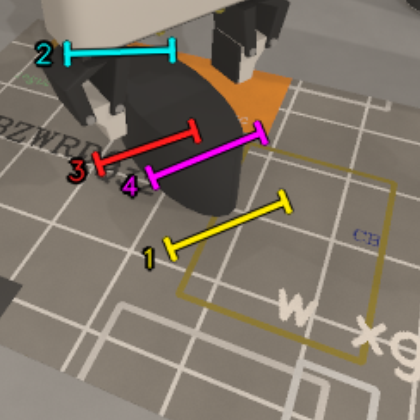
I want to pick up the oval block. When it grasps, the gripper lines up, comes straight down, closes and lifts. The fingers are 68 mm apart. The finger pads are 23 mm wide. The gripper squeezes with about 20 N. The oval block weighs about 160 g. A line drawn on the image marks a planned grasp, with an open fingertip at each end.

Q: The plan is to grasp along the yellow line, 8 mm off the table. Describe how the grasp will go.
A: A finger catches its edge, and pushes it aside.
